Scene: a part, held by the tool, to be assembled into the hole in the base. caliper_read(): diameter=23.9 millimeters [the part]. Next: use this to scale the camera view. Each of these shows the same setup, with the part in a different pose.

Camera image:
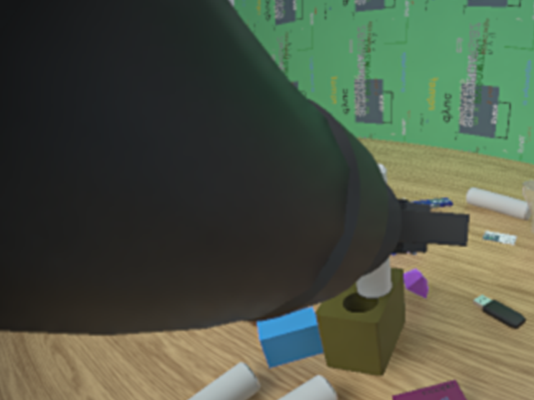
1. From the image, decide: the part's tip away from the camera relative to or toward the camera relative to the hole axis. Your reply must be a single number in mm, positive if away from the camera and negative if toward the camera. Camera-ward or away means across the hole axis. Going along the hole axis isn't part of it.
12.3
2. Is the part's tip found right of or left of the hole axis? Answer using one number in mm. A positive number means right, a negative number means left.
10.5
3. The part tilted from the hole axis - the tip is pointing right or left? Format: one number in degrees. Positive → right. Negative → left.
0
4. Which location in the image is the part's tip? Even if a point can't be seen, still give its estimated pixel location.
(374, 289)
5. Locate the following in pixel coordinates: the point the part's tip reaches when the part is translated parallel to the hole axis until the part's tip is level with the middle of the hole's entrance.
(374, 290)
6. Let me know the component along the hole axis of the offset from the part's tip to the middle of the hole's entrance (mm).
0.2 mm

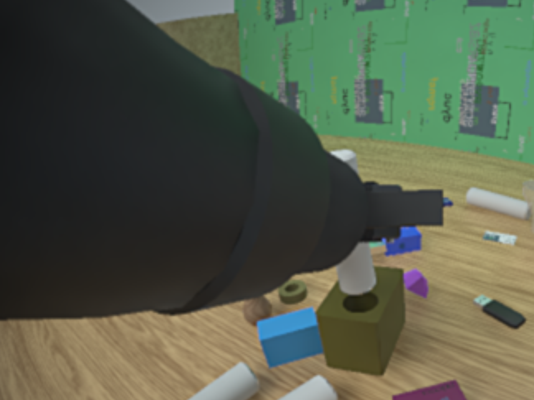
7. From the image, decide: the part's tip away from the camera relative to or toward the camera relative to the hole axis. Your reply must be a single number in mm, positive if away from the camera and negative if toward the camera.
0.1
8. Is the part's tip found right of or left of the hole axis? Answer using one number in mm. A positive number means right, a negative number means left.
0.0
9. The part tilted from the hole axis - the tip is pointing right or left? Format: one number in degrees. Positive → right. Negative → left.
5
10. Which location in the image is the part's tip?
(358, 286)
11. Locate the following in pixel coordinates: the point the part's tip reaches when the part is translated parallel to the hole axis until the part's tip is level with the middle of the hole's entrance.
(360, 301)
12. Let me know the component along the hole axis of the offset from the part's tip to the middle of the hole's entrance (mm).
12.7 mm

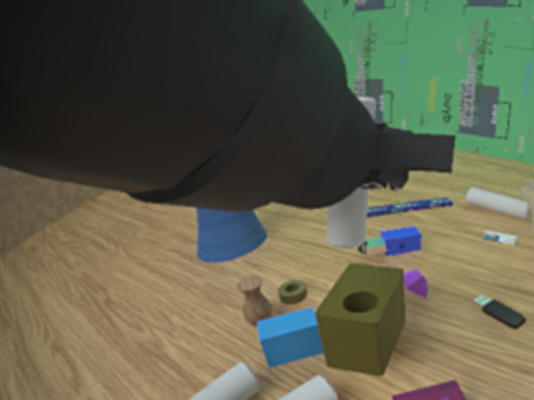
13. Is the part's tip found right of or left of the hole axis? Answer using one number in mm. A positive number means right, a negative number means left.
-5.1
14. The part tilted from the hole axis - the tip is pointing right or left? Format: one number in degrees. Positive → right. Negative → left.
-7
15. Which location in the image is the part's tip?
(345, 242)
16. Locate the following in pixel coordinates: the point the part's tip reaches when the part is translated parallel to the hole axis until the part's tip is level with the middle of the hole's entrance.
(352, 301)
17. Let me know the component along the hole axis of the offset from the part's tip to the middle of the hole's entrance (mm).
44.8 mm

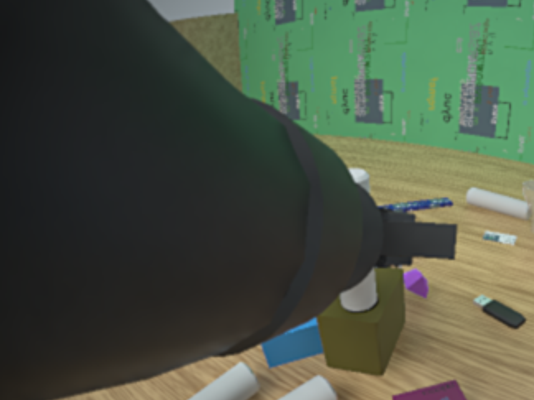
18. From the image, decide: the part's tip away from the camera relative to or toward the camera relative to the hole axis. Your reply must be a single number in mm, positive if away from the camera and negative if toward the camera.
-3.8
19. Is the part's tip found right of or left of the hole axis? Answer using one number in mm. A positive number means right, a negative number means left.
-1.0
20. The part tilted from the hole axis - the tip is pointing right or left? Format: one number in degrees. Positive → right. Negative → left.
0
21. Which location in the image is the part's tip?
(359, 302)
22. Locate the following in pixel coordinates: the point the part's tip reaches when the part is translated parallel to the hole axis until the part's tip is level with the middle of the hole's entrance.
(359, 305)
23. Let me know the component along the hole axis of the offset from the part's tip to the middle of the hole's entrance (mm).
2.3 mm

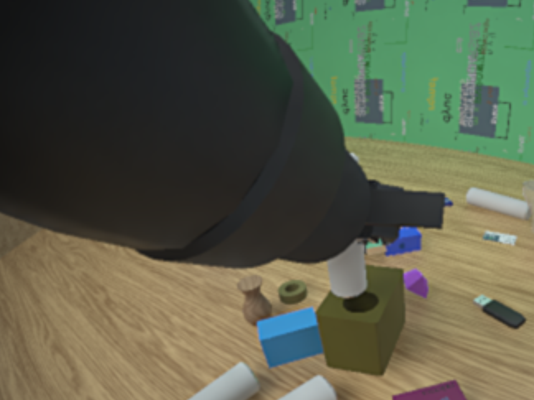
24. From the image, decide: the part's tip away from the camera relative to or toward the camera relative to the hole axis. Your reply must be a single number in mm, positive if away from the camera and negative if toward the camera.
-0.3
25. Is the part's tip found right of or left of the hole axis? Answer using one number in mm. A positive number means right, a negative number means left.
-6.6
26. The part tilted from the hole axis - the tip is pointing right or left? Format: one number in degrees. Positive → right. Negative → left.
0
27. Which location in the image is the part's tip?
(349, 289)
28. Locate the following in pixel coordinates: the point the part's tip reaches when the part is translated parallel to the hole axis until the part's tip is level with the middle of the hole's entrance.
(351, 303)
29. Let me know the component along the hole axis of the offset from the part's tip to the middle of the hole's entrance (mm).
11.6 mm

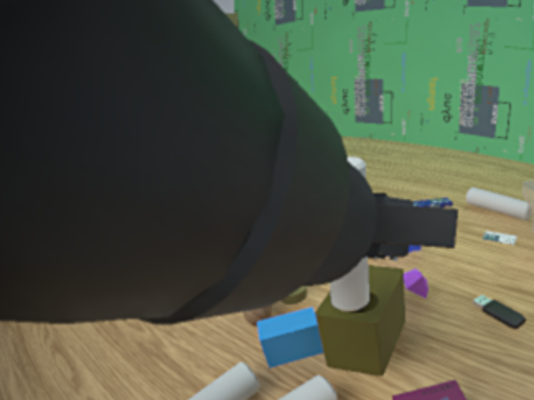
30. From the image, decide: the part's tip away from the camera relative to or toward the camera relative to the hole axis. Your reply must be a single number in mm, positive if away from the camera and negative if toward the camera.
-16.8
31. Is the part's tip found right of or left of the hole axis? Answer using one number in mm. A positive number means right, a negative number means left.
-6.4
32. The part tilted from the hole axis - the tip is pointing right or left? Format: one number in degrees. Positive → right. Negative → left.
-2
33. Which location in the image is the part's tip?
(350, 301)
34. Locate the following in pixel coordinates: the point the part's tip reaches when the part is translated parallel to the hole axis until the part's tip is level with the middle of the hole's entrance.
(352, 318)
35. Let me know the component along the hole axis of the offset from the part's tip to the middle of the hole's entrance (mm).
13.1 mm
